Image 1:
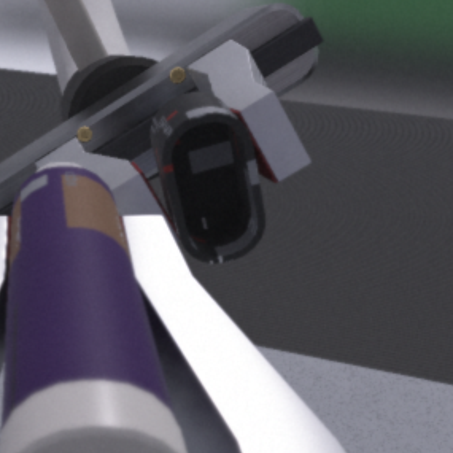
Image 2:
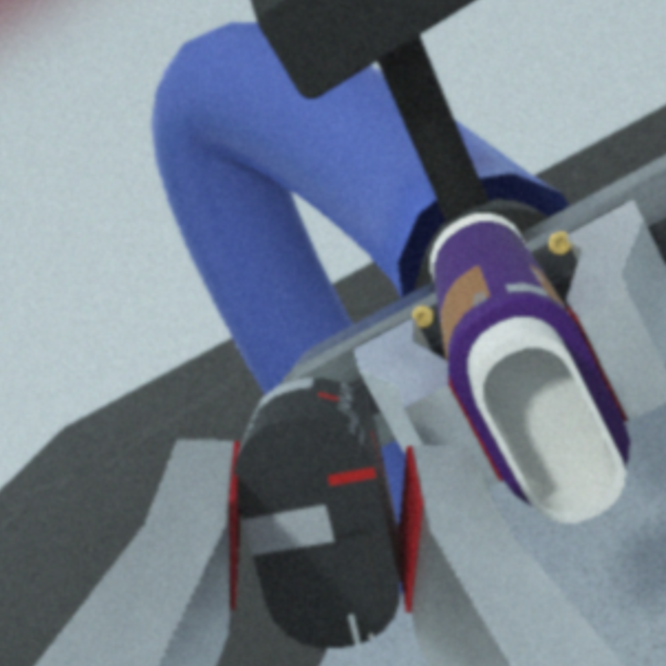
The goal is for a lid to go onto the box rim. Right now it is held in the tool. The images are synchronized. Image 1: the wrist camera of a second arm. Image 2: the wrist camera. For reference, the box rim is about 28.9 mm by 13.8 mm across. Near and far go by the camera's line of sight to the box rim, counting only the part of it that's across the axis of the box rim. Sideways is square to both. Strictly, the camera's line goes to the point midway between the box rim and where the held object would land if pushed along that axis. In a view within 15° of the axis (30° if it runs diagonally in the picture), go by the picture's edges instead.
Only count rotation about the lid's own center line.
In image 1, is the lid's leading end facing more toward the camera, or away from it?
toward

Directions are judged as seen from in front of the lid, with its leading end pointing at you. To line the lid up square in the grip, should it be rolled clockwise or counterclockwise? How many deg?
counterclockwise, 15°
